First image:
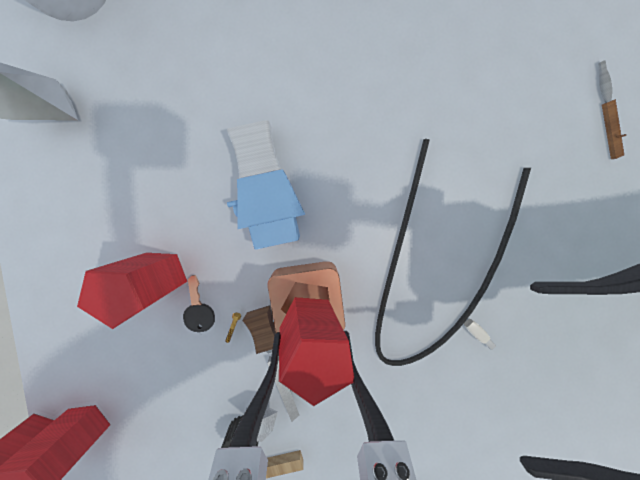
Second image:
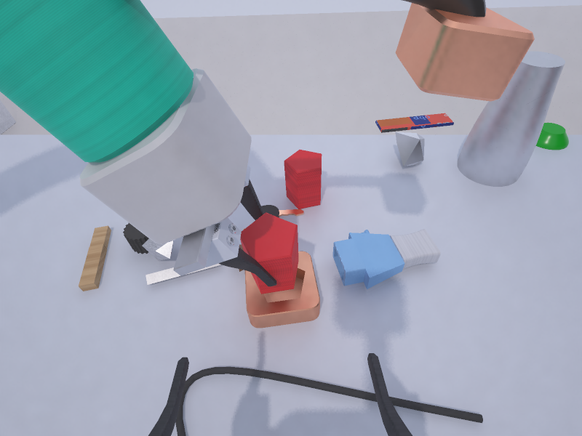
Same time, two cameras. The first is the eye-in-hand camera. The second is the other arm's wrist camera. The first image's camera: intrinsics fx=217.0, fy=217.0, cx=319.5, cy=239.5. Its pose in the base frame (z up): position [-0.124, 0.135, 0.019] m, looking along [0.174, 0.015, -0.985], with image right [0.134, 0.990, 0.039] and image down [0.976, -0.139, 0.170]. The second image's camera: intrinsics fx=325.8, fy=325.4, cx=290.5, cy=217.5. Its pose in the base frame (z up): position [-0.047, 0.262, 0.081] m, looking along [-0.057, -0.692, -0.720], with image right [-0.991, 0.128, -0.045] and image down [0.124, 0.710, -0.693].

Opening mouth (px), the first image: (307, 305)
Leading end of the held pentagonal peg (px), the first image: (308, 319)
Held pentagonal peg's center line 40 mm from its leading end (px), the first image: (317, 359)
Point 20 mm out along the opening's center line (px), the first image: (307, 319)
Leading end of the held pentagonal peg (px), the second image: (274, 272)
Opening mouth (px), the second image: (281, 281)
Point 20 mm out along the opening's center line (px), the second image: (279, 266)
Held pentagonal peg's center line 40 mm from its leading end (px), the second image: (270, 243)
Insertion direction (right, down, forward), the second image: [0.05, 0.69, 0.72]
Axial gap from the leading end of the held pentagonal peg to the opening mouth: 14 mm
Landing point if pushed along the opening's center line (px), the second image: (276, 282)
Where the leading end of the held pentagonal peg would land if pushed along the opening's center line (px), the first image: (308, 310)
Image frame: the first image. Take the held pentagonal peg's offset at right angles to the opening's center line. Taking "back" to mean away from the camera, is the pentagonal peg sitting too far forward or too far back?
too far back
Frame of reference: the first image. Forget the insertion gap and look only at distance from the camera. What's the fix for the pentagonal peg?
Move it toward the camera.
